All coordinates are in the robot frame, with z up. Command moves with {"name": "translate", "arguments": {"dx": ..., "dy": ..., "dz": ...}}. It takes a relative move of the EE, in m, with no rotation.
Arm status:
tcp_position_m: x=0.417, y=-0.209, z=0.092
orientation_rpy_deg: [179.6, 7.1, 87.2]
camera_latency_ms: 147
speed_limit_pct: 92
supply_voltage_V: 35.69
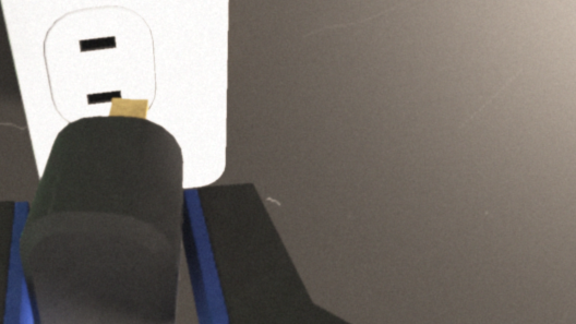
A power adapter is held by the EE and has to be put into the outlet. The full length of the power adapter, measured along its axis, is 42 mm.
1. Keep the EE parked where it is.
{"name": "translate", "arguments": {"dx": 0.000, "dy": 0.000, "dz": 0.000}}
